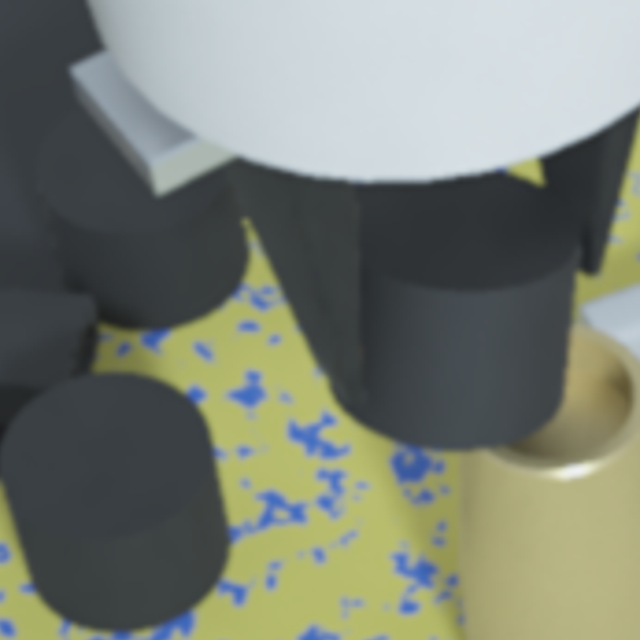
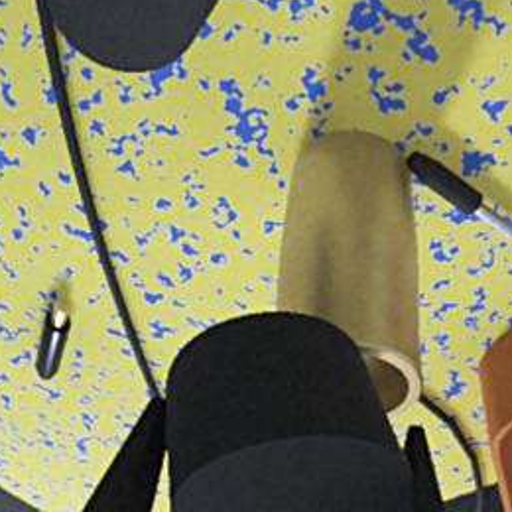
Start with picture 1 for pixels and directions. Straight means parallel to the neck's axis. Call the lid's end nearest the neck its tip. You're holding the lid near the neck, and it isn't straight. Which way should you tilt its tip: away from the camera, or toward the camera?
away
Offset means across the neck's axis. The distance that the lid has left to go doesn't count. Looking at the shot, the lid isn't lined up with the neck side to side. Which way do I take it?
Right
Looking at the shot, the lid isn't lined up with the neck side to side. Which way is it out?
Left
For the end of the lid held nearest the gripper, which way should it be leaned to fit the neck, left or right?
left
